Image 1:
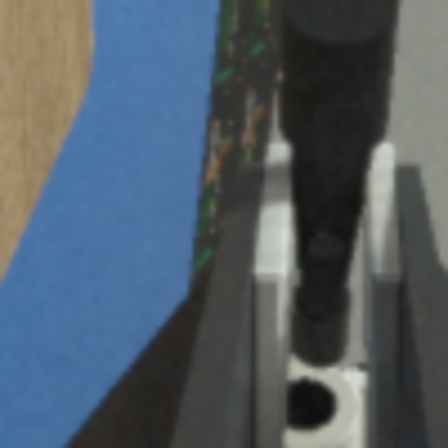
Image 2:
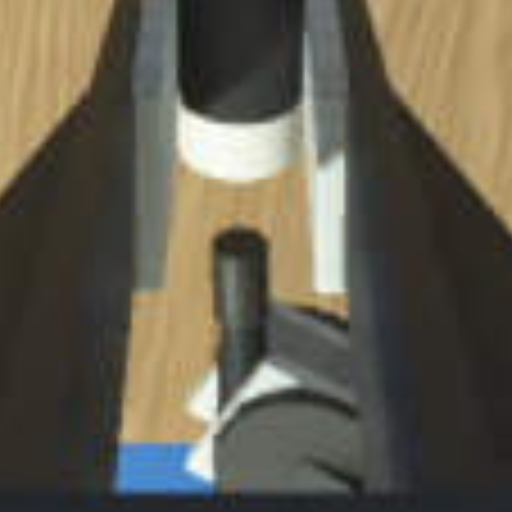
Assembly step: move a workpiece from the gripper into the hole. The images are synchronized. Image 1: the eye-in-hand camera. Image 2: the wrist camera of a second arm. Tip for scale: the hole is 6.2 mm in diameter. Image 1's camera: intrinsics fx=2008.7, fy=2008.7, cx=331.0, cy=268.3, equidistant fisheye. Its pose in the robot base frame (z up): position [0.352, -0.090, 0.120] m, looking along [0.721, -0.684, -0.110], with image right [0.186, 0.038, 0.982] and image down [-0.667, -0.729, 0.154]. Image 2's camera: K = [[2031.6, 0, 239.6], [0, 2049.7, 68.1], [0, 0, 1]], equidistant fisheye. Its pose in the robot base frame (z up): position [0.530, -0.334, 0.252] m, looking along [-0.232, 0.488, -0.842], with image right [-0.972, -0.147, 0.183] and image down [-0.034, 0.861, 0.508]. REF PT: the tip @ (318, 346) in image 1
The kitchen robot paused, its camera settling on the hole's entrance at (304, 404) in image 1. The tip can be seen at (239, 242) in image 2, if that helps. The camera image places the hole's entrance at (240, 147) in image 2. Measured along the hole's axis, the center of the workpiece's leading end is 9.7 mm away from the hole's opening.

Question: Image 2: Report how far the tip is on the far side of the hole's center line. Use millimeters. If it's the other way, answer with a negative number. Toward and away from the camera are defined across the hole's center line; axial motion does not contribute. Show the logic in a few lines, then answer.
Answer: Image 2: tip at (239, 242), hole at (240, 147)
Image 1: tip at (318, 346), hole at (304, 404)
Let g be the gap along the axis, d the offset away from image 2's camera, and s the offset to the right in image 2
s ≈ -0.1 mm
In image 2 it looks 8.9 mm out along the axis: 0.83 g - 0.55 d = 8.9
In image 1 it looks 1.4 mm across the axis (right is positive): -1.0 d - 0.02 s = 1.4
Solving: g = 9.8 mm, d = -1.4 mm
=> -1.4
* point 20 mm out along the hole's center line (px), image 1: (304, 280)
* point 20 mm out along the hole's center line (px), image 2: (240, 319)
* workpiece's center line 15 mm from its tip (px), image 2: (244, 368)
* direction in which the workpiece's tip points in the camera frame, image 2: [-0.03, -0.87, -0.49]
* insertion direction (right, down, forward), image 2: [0.00, -0.85, -0.52]
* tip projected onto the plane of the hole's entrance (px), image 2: (239, 156)
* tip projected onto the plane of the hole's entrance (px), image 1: (318, 403)
